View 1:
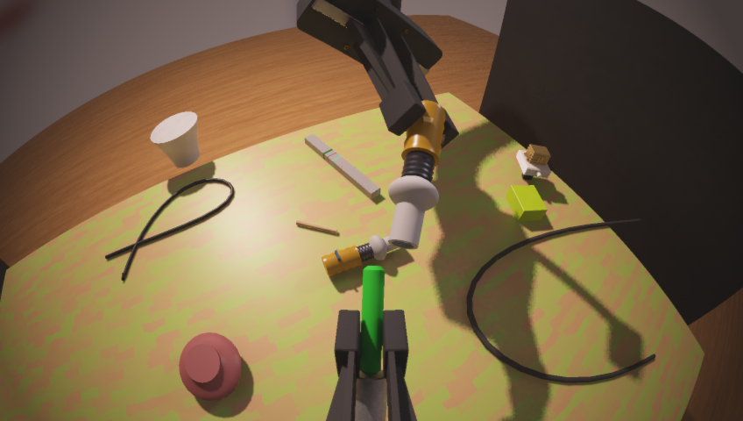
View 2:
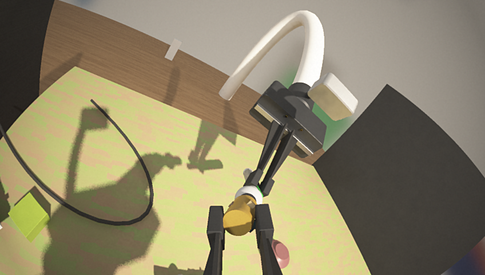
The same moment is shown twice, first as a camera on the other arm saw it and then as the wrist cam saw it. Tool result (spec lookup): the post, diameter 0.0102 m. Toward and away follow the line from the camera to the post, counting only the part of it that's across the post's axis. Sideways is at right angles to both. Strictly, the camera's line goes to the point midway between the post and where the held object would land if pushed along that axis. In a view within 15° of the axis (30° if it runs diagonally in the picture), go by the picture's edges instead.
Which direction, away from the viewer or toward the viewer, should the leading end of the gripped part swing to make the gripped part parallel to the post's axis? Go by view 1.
Away

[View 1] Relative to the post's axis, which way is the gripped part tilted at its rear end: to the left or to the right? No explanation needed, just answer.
Right

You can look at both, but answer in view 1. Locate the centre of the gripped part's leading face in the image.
[402, 245]

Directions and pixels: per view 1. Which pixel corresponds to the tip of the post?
[374, 266]

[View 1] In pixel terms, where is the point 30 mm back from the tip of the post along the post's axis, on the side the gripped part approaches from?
[376, 204]

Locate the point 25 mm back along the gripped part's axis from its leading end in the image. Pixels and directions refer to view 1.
[412, 197]

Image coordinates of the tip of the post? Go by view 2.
[258, 197]

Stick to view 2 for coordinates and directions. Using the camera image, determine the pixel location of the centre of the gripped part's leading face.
[251, 192]

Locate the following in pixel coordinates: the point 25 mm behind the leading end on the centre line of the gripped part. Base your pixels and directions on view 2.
[248, 198]

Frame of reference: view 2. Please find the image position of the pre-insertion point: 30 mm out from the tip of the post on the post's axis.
[263, 206]

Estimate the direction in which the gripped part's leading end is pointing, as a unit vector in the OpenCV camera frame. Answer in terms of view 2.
[0.17, 0.03, 0.99]

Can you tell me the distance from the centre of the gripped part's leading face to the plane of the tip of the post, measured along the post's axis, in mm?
10.2

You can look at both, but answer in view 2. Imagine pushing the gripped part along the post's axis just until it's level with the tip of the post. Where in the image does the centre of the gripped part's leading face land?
[250, 189]

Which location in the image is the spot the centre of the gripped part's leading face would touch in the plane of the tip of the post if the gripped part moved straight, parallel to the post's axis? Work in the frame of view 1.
[402, 266]

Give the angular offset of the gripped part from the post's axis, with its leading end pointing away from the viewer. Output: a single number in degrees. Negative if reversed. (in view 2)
6.8
